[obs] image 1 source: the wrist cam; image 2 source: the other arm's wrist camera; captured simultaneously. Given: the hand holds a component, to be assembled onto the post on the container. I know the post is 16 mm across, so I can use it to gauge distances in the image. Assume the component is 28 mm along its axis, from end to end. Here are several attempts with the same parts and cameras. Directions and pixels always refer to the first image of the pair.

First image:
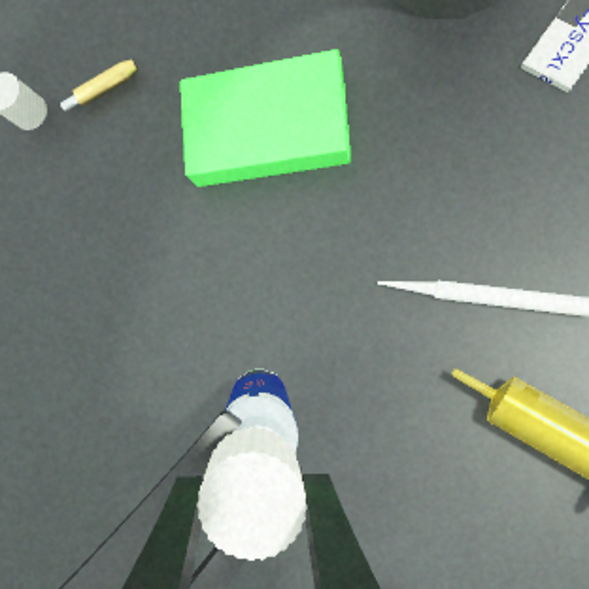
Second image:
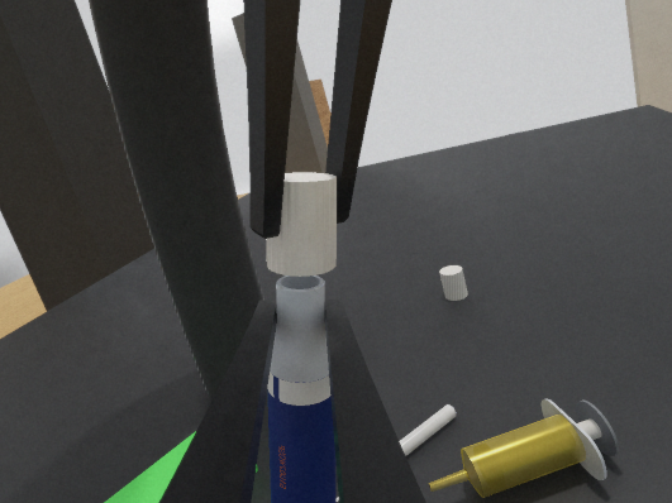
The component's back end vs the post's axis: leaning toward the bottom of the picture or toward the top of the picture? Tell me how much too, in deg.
0°
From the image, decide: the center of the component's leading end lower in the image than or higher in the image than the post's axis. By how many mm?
Lower, 2.0 mm
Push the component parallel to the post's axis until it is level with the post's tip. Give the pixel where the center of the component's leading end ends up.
(254, 465)
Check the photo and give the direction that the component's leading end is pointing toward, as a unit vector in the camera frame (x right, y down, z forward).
[0.02, -0.03, 1.00]

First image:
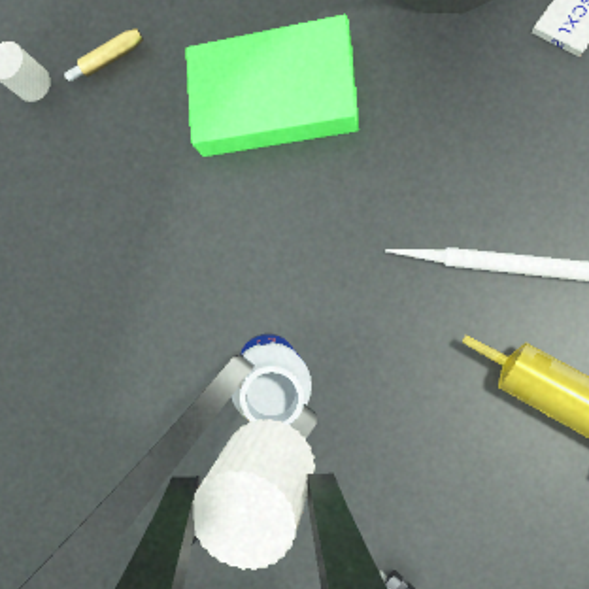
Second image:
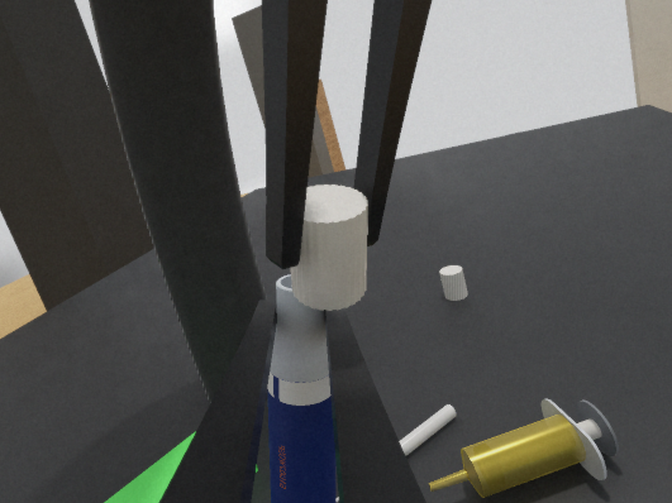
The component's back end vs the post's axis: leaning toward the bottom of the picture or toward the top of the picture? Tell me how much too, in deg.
Down, 12°
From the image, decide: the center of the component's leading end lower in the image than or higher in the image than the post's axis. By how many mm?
Lower, 15.1 mm
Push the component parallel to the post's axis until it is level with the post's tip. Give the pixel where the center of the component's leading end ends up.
(269, 458)
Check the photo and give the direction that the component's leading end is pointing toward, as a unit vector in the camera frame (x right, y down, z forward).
[0.22, -0.23, 0.95]

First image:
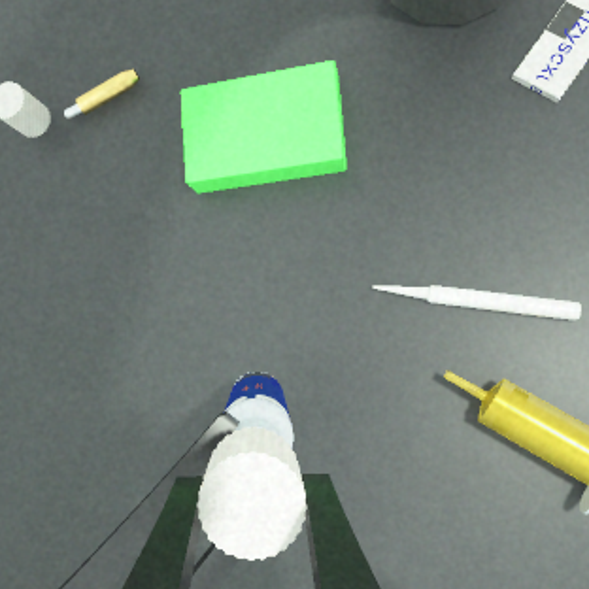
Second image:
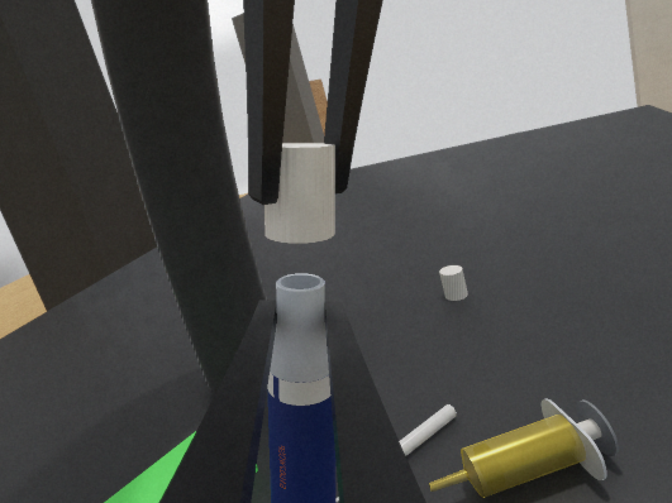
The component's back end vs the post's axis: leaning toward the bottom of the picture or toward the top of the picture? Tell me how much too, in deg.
0°
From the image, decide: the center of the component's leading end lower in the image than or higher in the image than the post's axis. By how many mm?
0.0 mm
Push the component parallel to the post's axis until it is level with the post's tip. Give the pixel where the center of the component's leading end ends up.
(254, 456)
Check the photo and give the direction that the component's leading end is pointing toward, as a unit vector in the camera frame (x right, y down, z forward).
[0.02, -0.03, 1.00]

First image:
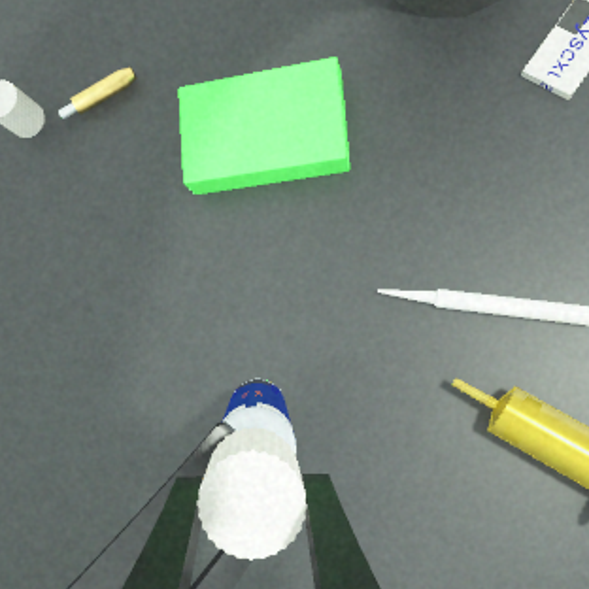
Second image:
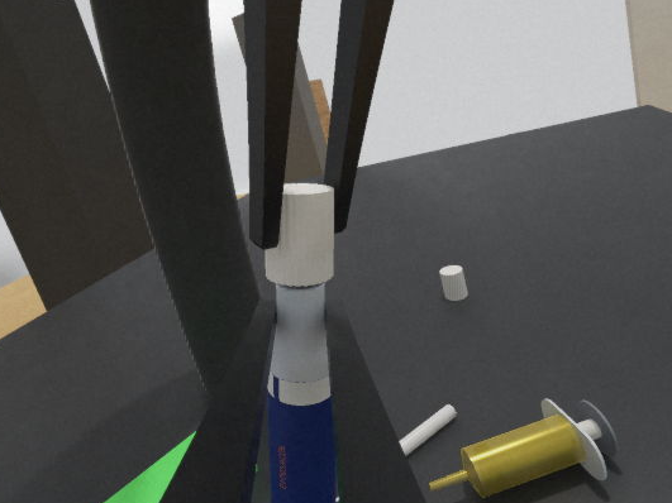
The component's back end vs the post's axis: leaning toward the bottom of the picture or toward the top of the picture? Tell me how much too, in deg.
0°
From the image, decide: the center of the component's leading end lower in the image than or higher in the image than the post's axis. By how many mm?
Higher, 0.1 mm
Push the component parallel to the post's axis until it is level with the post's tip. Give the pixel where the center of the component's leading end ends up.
(253, 469)
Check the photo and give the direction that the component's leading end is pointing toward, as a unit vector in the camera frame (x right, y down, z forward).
[0.02, -0.02, 1.00]
